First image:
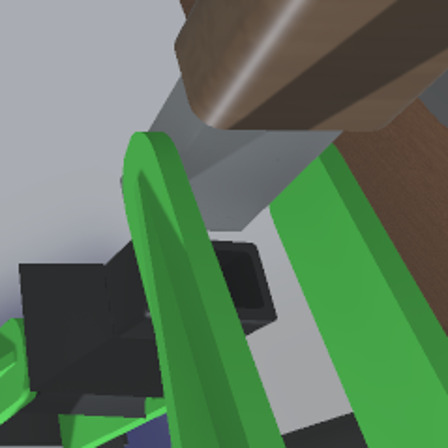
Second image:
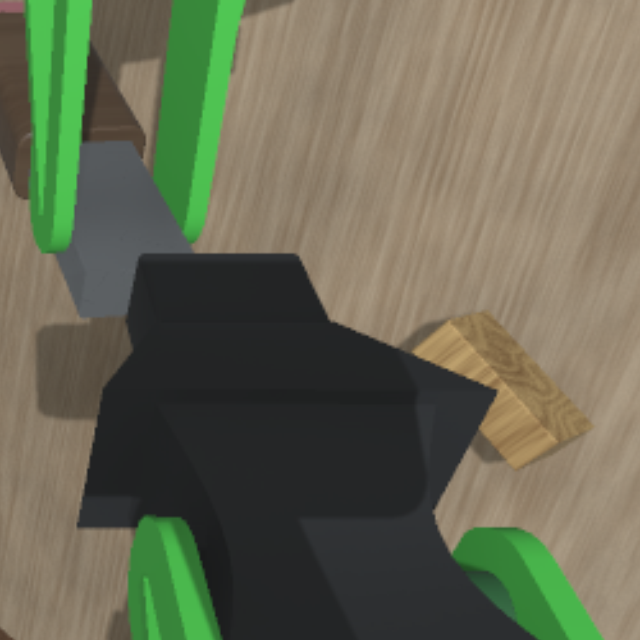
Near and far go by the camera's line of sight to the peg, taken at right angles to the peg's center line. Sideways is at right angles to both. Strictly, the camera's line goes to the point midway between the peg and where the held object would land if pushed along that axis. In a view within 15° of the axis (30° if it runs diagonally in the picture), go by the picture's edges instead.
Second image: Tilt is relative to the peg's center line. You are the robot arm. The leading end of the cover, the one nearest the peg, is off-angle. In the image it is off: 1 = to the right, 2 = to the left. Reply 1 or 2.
1
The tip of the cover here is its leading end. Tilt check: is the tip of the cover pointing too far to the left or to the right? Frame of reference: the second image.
right
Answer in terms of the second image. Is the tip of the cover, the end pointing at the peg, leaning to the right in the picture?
Yes
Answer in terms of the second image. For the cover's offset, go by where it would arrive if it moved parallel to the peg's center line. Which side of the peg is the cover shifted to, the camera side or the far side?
The camera side, 5.5 mm.
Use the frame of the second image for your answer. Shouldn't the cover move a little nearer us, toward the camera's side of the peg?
No
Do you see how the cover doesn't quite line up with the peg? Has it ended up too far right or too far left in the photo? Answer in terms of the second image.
It's ended up too far right.
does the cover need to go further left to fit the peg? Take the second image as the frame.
yes
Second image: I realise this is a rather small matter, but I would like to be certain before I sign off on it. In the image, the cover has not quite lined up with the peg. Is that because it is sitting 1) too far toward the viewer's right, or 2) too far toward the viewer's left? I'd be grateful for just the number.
1
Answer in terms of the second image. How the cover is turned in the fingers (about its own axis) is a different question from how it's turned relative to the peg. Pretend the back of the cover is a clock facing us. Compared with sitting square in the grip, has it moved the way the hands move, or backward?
It has moved backward, 2°.
